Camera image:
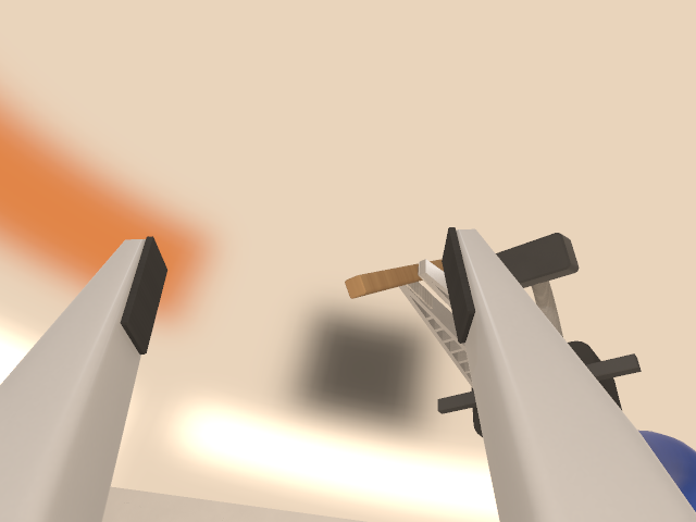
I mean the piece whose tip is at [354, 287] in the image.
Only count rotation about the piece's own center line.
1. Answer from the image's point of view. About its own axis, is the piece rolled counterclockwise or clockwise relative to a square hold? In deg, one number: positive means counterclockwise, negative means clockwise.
0
